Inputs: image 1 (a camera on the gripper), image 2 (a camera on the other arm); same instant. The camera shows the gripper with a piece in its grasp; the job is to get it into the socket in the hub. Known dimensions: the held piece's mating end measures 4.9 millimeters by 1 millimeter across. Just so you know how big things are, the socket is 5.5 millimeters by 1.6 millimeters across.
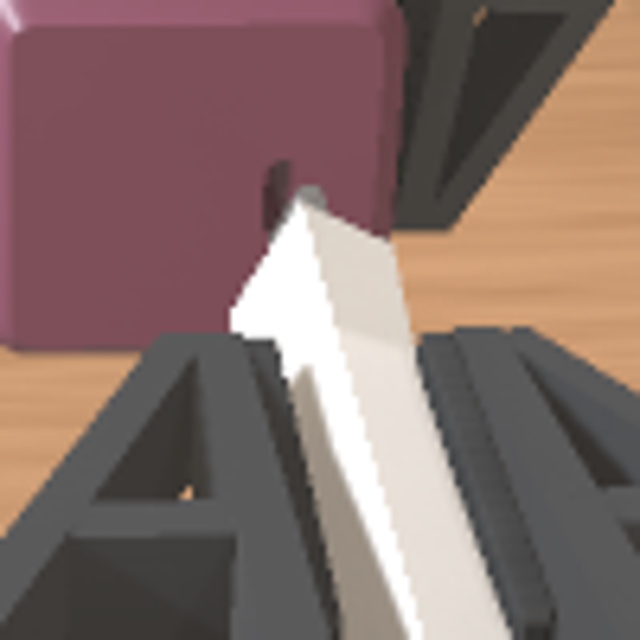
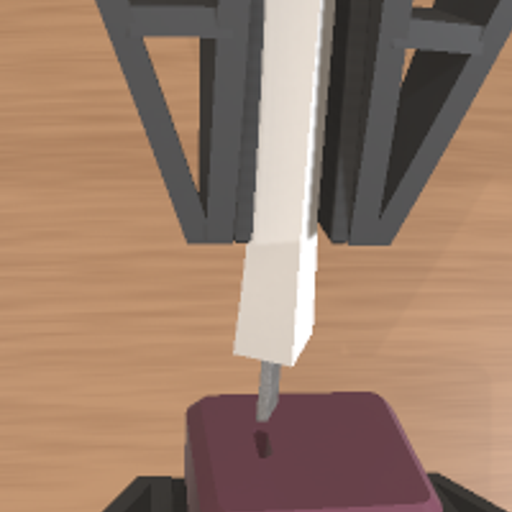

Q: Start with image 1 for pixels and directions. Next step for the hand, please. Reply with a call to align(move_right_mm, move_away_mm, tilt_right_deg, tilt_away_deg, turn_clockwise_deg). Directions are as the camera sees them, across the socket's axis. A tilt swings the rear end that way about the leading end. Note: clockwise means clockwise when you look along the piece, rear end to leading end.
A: align(-0.7, 1.6, 0, 0, -27)
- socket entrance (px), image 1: (276, 200)
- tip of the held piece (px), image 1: (292, 214)
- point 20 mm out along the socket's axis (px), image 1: (322, 370)
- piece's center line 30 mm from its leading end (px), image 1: (372, 506)
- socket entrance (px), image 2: (262, 443)
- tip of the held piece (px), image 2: (267, 411)
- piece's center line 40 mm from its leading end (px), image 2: (298, 15)
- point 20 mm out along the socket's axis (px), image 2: (277, 274)
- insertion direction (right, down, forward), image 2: [-0.01, 0.86, 0.52]
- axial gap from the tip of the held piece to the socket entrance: 0.005 m
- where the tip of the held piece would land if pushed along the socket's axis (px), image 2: (263, 452)
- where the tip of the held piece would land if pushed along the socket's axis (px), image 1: (280, 174)
